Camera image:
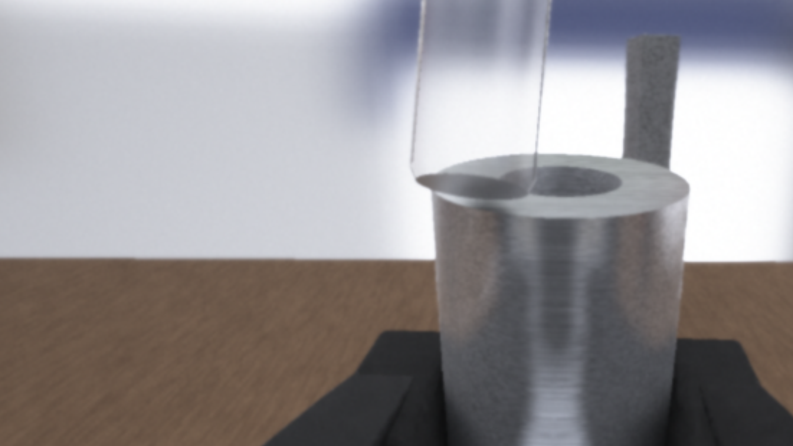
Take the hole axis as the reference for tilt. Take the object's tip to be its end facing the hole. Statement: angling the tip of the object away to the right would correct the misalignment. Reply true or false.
true
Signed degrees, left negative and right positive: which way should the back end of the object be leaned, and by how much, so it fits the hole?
-6°
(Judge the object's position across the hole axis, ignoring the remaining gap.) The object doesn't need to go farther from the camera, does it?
Yes, it does.
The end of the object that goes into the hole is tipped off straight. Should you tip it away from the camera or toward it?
away
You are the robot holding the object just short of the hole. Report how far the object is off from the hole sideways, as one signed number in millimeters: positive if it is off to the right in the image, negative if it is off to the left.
-7.8 mm
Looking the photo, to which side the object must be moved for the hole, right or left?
Right
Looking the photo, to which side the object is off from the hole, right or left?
Left
